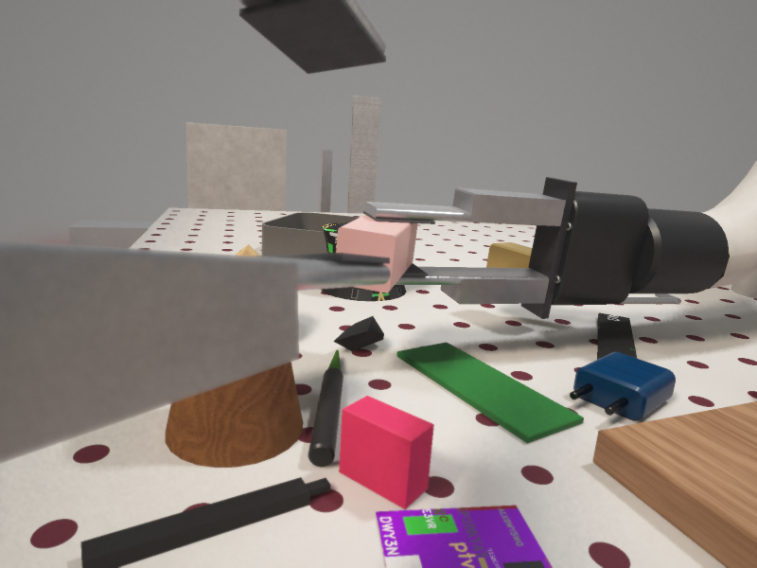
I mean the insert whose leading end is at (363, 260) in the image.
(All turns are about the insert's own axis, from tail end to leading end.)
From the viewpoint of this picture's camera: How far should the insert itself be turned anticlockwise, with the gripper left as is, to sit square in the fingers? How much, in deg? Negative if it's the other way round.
0
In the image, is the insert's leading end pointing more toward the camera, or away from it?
Toward
